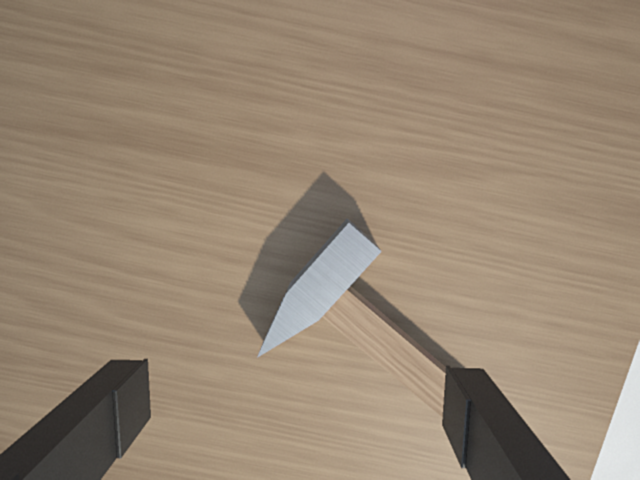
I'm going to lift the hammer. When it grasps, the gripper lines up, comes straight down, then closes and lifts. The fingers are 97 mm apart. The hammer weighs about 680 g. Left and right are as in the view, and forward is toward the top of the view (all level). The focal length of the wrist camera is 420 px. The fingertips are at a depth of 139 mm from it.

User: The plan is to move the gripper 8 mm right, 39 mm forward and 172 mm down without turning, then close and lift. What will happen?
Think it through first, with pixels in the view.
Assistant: Open fingertips: [257, 217] and [392, 219]
Their height above the table: 10 mm
Way in: clear.
The fingers overlap it by 19 mm from their tips.
They meet a corner or a slope.
That's too steep for friction to hold.
Answer: It slips out as the fingers close.

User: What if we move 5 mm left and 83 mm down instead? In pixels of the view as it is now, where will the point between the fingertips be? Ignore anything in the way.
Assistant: [298, 310]

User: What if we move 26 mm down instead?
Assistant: [301, 357]

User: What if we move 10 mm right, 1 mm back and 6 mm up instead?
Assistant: [327, 404]

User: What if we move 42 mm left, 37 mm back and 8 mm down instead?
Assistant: [184, 472]
